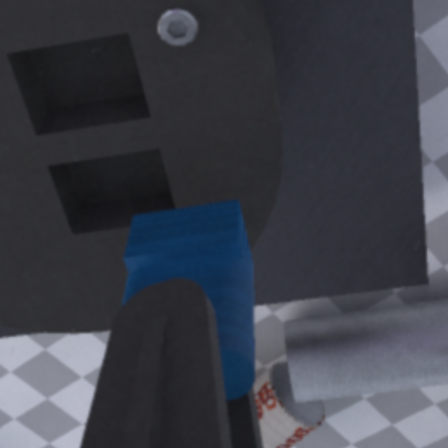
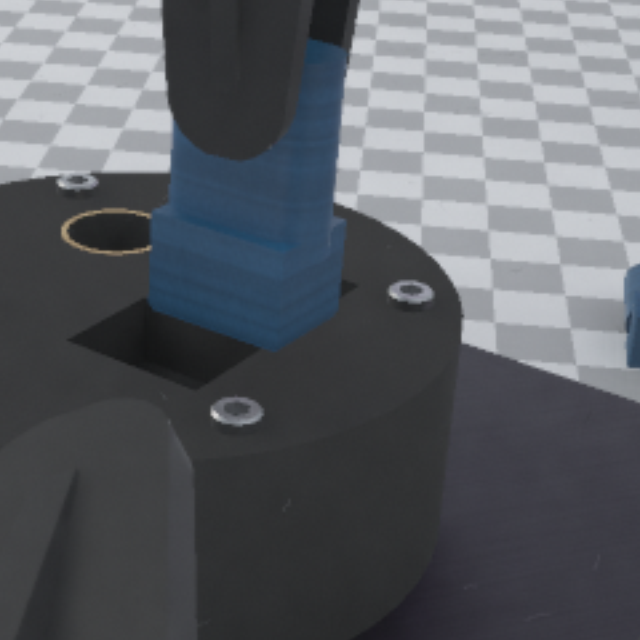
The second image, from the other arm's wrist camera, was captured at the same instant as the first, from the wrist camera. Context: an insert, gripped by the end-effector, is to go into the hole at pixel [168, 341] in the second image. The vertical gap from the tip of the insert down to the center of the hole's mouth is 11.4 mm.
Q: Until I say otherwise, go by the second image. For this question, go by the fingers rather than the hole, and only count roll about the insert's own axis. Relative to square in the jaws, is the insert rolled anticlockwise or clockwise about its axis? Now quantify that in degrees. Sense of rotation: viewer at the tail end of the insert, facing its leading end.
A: 10 degrees clockwise
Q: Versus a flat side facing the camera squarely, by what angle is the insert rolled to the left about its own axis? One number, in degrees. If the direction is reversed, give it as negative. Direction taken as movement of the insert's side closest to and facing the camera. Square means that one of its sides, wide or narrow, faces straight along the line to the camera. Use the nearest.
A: +33
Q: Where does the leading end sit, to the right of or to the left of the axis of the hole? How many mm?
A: 10 mm right
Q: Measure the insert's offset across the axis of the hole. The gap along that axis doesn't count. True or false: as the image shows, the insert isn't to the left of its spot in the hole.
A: True
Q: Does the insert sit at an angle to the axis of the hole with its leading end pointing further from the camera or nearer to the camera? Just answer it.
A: nearer
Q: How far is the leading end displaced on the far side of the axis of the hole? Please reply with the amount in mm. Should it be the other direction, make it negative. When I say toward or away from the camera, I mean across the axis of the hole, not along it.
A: -13
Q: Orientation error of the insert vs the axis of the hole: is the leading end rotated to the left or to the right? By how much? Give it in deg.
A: 1 degree left
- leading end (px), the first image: [194, 237]
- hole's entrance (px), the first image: [114, 193]
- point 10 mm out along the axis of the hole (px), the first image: [107, 224]
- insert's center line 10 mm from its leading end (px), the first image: [191, 271]
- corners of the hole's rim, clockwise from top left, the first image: [47, 165], [159, 148], [178, 219], [72, 234]
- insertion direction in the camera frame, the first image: [0.02, -0.53, 0.85]
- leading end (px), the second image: [243, 313]
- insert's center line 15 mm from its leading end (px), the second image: [250, 202]
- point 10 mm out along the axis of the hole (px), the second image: [169, 276]
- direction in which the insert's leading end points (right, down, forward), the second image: [-0.08, 0.88, 0.46]
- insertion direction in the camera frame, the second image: [-0.06, 0.86, 0.50]
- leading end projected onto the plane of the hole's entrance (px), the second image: [240, 390]
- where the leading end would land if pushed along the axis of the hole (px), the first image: [196, 201]
